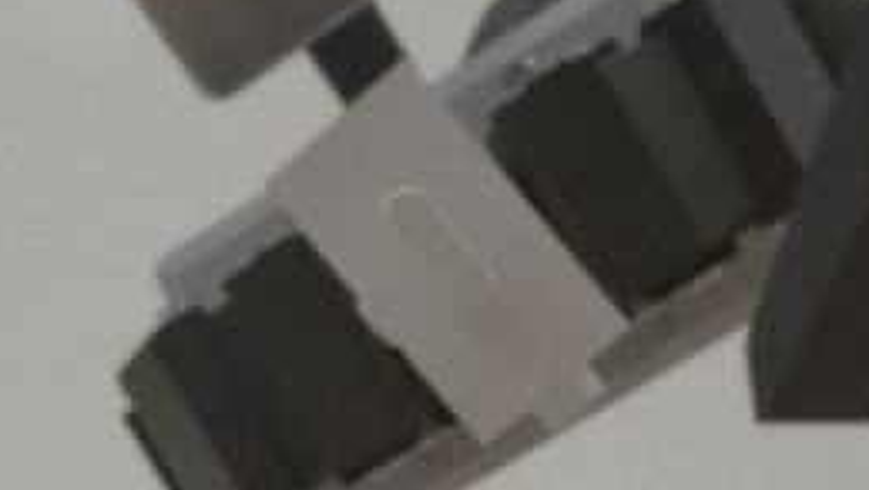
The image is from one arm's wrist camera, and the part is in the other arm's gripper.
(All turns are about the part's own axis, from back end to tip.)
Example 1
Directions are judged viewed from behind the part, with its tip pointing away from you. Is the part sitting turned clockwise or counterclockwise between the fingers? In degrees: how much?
9° clockwise
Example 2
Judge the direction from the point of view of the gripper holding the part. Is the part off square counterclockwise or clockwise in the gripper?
clockwise
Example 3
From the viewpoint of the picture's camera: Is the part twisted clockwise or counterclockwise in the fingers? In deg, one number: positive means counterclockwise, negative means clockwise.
9
